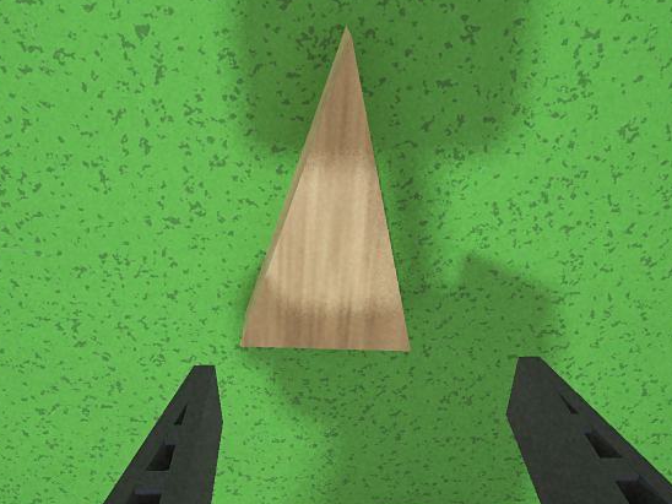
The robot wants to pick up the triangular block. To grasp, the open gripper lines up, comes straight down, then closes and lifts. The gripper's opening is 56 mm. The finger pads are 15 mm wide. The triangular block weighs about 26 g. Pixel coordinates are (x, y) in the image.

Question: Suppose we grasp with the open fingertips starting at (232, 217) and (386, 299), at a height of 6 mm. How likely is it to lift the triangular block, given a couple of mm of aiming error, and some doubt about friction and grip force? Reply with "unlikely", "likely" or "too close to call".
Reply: unlikely
